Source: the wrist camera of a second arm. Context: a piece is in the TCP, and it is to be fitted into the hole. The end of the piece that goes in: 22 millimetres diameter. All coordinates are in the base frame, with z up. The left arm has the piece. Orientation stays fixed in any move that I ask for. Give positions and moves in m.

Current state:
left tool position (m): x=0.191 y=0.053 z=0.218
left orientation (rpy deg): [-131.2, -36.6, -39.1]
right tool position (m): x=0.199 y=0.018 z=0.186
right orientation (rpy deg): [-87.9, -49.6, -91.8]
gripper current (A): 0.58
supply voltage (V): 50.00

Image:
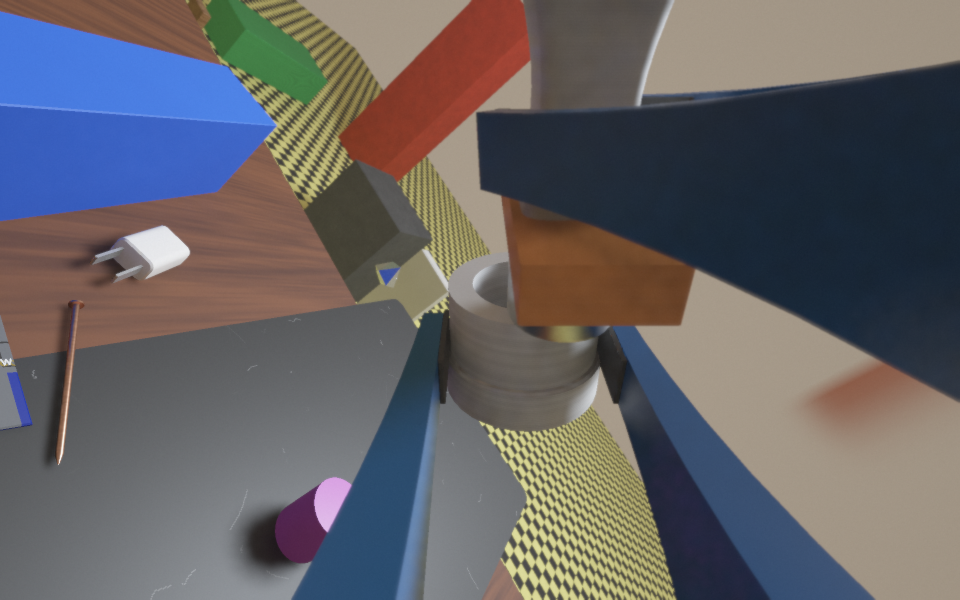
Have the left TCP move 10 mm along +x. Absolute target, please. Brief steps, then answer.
Now at x=0.191 y=0.053 z=0.218
Move by x=0.010 y=0.000 z=0.000
x: 0.191 + 0.010 = 0.201
y: 0.053 + 0.000 = 0.053
z: 0.218 + 0.000 = 0.218
Final answer: x=0.201 y=0.053 z=0.218
